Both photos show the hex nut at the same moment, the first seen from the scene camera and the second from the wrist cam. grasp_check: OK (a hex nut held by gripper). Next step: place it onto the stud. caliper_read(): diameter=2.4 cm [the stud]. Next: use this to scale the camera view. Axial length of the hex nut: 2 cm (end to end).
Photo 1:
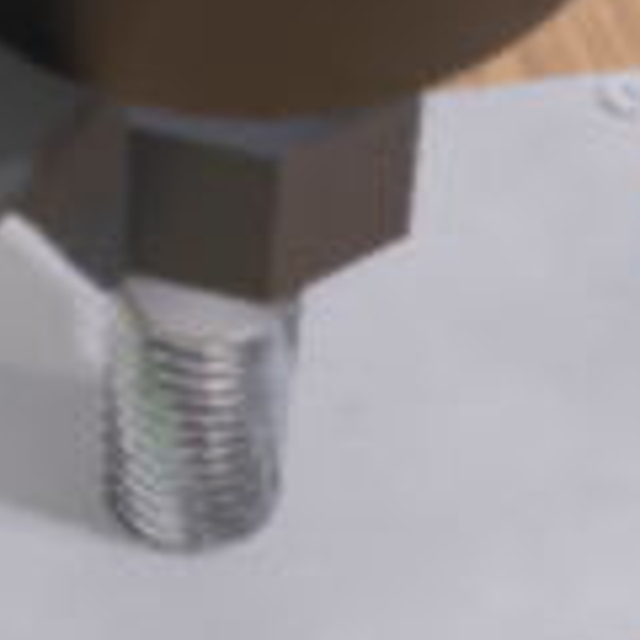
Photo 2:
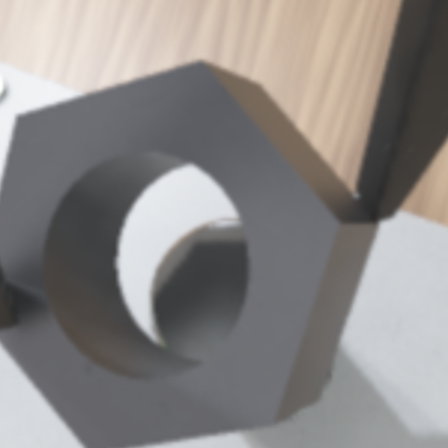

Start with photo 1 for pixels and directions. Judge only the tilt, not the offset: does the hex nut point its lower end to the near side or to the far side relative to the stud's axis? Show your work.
If it were straight, the hex nut would be seen about 36° from end-on
It's seen about 55° from end-on
Its top leans 55 - 36 = 19° to the far side, so its lower end points to the near side
Final answer: near side
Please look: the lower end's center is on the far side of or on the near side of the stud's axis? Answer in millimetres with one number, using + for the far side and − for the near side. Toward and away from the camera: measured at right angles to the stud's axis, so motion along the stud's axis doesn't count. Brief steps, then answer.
Photo 1: lower end at (225, 197), stud at (206, 261)
Photo 2: lower end at (207, 264), stud at (230, 299)
Let g be the gap along the axis, d the offset away from photo 1's camera, and s the offset to the right in photo 1
s ≈ 1.6 mm
In photo 1 it looks 7.6 mm out along the axis: 0.58 g + 0.81 d = 7.6
In photo 2 it looks -0.1 mm across the axis (right is positive): -0.93 d - 0.37 s = -0.1
Solving: g = 13.8 mm, d = -0.5 mm
Final answer: -0.5
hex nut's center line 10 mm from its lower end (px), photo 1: (230, 125)
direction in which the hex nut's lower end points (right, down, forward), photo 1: [-0.05, 0.78, 0.62]
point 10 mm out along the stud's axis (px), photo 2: (219, 281)
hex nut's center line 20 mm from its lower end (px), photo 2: (144, 268)
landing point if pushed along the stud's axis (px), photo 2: (223, 289)
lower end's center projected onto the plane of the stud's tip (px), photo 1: (219, 265)
